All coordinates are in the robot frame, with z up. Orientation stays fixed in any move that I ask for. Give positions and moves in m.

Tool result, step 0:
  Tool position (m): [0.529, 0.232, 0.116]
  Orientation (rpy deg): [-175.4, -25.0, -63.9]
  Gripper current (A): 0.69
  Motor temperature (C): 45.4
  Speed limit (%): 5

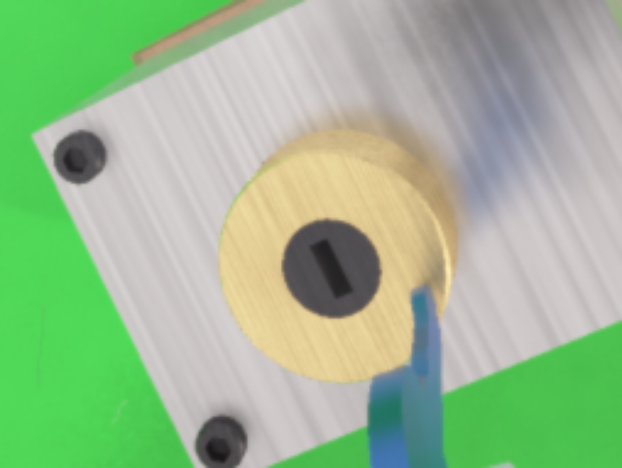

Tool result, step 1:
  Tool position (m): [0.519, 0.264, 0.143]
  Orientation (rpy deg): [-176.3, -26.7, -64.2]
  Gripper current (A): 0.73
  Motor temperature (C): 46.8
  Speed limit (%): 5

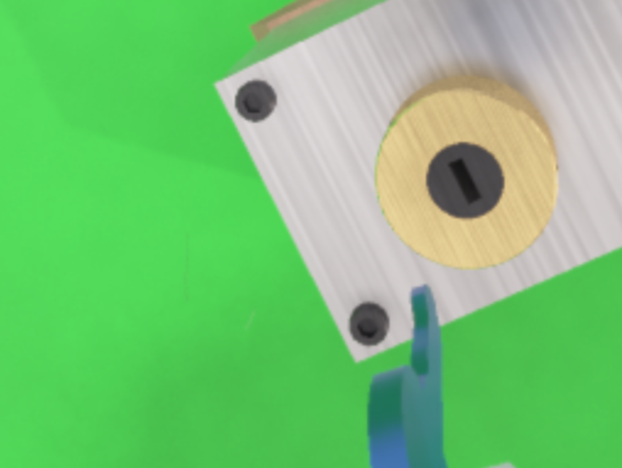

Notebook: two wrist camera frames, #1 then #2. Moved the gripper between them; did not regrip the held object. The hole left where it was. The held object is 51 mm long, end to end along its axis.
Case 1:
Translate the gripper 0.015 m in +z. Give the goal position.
[0.519, 0.264, 0.158]
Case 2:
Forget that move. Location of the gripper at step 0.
[0.529, 0.232, 0.116]
